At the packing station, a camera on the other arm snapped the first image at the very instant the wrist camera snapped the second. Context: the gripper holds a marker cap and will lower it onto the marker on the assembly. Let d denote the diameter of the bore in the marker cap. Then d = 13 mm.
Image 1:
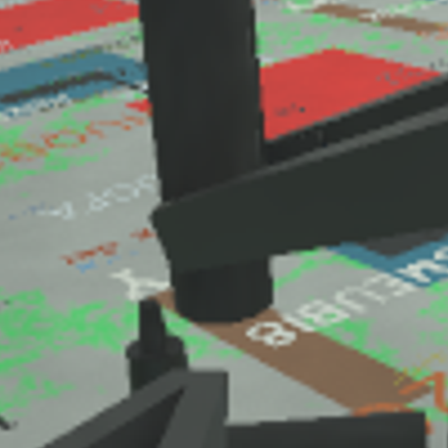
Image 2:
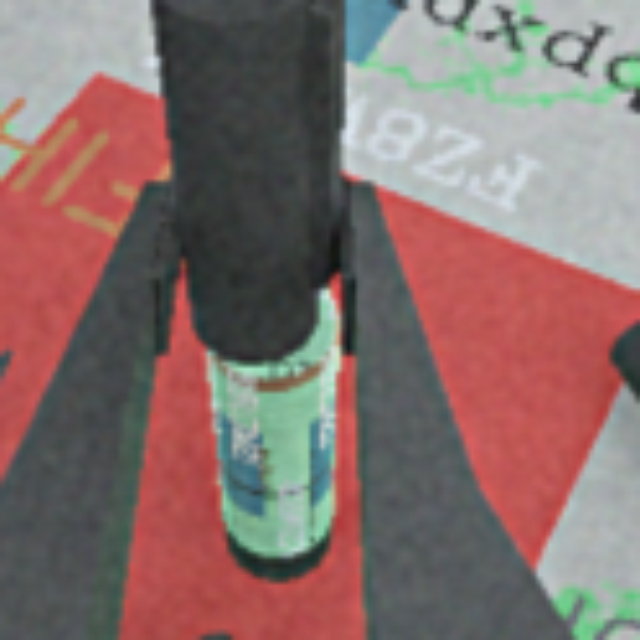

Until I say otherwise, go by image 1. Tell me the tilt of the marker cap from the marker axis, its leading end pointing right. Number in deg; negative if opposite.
0
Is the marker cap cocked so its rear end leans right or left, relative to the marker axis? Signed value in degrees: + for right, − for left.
0
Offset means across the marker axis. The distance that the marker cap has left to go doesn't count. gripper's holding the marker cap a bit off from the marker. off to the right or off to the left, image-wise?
to the right
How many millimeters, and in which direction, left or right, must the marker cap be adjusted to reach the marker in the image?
12.6 mm, left
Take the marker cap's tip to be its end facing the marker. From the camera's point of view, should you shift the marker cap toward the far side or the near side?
The far side
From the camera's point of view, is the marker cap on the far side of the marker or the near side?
The near side
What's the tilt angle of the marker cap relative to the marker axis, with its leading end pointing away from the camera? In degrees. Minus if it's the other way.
1
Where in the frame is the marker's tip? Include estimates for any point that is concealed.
(148, 302)
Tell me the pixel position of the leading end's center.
(224, 303)
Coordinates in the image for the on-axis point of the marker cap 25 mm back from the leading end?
(208, 160)
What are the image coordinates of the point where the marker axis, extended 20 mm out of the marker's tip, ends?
(134, 193)
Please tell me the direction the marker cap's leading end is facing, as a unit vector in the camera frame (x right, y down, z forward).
[0.06, 0.92, 0.38]
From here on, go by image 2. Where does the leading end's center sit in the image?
(255, 311)
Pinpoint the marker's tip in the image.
(268, 226)
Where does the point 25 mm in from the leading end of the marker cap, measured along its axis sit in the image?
(246, 184)
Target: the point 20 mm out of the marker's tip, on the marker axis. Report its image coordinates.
(264, 125)
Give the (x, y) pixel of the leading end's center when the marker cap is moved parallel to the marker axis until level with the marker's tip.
(255, 321)
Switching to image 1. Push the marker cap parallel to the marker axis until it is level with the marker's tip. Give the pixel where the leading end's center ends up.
(225, 315)
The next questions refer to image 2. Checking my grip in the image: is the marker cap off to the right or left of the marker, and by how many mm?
Left, 2.2 mm
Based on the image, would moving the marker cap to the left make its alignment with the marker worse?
Yes
